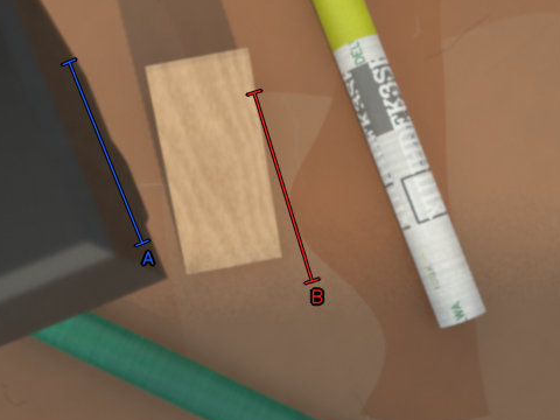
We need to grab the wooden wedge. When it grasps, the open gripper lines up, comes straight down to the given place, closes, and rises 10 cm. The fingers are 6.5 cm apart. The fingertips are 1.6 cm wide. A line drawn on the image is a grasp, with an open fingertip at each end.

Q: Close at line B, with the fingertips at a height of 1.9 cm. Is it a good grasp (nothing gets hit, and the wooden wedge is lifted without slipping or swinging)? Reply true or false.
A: false
